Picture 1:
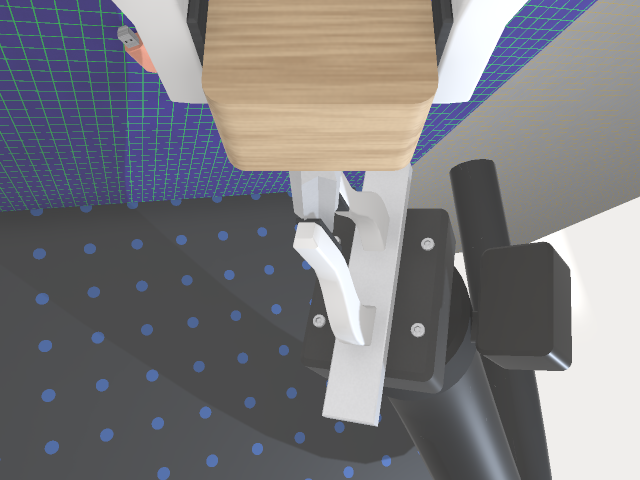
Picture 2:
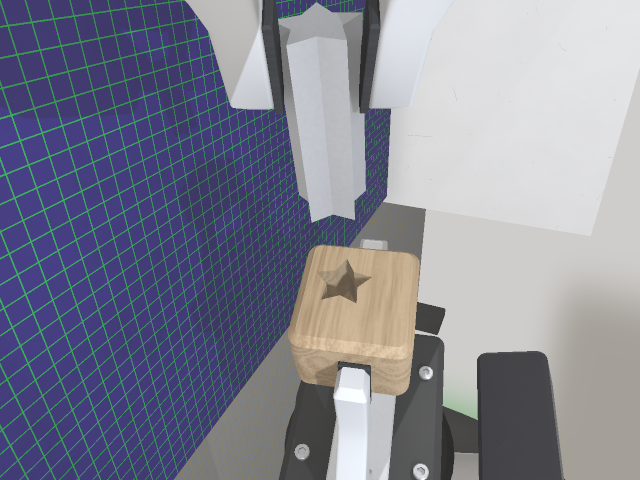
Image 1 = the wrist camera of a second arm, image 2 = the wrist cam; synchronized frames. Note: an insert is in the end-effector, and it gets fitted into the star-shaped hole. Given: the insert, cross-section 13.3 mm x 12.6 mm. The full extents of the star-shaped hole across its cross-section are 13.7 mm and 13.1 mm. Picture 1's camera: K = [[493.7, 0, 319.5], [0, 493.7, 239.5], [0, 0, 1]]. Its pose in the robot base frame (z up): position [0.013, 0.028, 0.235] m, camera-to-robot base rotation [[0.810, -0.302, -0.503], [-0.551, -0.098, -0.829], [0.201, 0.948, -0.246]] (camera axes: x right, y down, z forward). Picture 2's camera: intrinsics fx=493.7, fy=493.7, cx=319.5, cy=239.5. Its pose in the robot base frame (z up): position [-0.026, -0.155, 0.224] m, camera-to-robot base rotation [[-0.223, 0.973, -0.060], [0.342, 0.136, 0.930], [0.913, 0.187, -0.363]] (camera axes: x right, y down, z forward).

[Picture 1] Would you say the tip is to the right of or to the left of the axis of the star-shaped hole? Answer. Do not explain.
right

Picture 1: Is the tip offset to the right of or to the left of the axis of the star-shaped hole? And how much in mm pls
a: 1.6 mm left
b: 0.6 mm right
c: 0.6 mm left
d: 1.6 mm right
d

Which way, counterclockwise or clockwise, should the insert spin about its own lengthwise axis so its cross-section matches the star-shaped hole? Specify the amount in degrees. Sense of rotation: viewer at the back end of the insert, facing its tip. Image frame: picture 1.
11 degrees clockwise
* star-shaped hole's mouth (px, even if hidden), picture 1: (305, 84)
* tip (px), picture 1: (316, 161)
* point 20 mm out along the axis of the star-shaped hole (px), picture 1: (308, 142)
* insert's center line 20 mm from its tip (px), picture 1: (316, 196)
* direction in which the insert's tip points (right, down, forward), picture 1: [0.00, -0.32, -0.95]
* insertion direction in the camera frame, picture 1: [0.00, -0.32, -0.95]
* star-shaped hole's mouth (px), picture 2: (342, 281)
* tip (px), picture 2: (332, 200)
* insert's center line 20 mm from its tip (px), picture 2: (324, 114)
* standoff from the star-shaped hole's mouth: 29.1 mm
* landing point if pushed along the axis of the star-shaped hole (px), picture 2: (340, 287)
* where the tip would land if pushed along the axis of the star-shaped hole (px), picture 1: (314, 83)

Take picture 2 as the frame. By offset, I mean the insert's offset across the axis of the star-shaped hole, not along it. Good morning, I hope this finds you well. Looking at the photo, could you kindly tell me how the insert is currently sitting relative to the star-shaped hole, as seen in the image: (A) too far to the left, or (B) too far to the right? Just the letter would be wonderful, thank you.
A

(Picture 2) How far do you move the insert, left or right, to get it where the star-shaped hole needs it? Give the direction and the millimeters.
0.6 mm right
